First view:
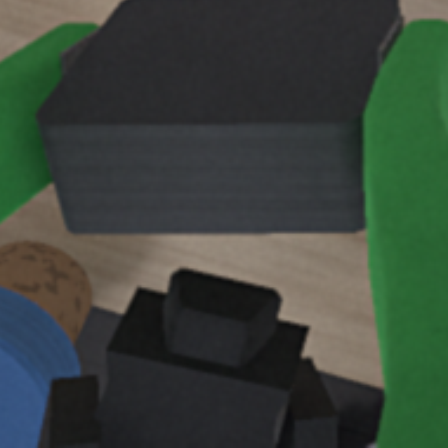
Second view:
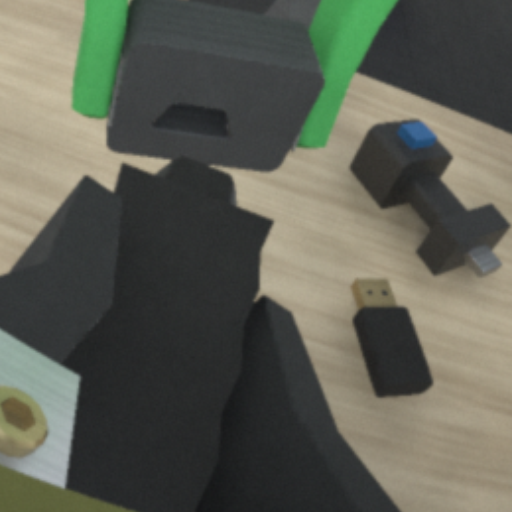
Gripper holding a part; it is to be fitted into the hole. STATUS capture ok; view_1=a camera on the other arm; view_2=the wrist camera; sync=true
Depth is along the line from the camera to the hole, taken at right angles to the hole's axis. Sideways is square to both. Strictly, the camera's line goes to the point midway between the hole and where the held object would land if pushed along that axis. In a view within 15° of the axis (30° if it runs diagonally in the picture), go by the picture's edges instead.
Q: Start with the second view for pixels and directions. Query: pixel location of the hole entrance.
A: x=195, y=121

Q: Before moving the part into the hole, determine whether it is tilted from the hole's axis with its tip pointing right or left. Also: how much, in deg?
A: 17° right

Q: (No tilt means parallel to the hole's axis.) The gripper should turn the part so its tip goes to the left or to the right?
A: So the tip goes to the left.

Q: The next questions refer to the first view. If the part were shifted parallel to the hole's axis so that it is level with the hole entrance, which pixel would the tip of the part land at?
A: x=198, y=176

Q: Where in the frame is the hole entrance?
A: x=233, y=142

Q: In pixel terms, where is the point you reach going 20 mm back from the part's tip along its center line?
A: x=198, y=395

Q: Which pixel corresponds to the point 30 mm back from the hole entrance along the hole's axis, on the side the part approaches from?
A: x=264, y=310

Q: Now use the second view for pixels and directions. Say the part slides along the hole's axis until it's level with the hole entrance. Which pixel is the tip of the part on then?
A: x=192, y=94

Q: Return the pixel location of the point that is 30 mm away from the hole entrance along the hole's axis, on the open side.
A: x=208, y=249

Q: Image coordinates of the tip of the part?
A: x=201, y=177

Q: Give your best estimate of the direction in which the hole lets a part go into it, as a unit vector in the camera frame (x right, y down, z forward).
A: [-0.03, -0.72, 0.69]

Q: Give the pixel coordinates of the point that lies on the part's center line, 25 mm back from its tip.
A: x=159, y=299

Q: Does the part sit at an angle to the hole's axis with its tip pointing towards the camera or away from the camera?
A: Away

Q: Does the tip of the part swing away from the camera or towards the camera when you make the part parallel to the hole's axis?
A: Towards

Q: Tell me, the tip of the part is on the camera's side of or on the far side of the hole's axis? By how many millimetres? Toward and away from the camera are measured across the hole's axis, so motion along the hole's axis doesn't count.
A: 7.1 mm to the camera's side

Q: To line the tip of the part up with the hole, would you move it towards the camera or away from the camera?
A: Away

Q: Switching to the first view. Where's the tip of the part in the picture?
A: x=222, y=296

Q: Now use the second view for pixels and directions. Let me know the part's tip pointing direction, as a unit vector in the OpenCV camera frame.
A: [0.28, -0.65, 0.71]
